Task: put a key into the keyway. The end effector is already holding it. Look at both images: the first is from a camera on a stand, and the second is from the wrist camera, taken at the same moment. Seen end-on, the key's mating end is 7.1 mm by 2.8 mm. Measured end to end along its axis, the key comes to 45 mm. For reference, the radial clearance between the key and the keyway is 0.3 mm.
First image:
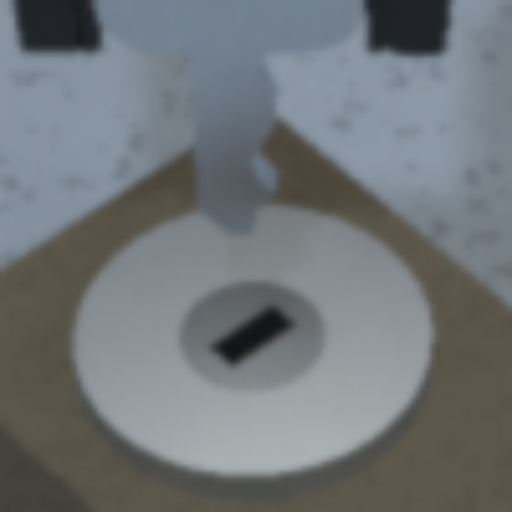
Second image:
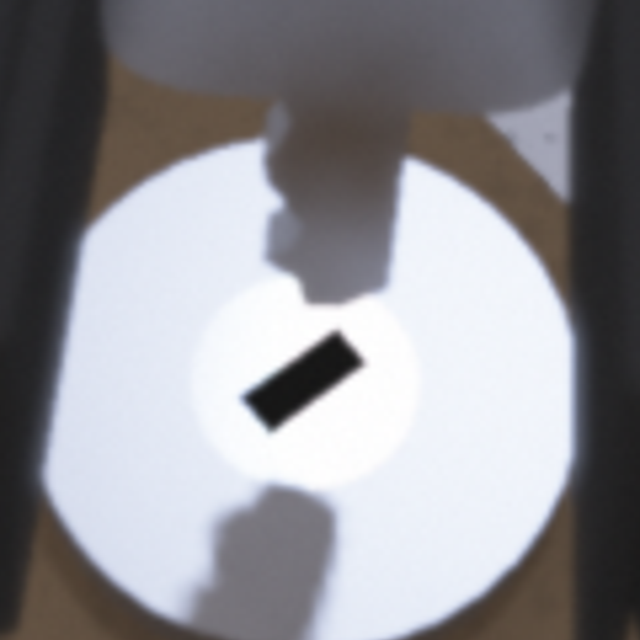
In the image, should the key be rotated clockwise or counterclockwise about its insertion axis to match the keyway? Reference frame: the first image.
counterclockwise
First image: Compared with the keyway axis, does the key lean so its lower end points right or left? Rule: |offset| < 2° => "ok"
ok
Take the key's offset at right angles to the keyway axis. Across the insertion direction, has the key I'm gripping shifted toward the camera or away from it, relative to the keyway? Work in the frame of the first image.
It has shifted away from the camera.
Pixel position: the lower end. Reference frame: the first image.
[240, 222]
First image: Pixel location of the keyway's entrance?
[252, 336]
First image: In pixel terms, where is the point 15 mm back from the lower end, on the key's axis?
[235, 102]
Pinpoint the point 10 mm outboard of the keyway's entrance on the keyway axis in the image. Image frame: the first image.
[249, 260]
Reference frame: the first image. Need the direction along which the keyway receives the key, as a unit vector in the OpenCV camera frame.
[0.05, 0.63, 0.78]
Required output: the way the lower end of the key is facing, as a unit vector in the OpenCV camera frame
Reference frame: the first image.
[0.04, 0.63, 0.78]
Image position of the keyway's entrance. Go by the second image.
[304, 380]
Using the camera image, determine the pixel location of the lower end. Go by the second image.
[323, 285]
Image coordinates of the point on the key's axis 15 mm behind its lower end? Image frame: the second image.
[334, 150]
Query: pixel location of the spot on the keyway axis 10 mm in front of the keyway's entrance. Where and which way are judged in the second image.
[310, 304]
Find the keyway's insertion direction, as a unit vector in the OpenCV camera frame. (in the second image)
[-0.05, 0.59, 0.81]
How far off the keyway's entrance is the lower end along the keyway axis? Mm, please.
14.1 mm
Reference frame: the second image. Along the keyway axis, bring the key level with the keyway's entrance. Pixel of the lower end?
[314, 394]
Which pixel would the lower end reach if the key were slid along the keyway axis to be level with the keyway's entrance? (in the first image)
[245, 329]
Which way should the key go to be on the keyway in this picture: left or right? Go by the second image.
left
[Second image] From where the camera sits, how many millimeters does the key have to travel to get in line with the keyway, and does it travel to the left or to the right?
0.6 mm, to the left
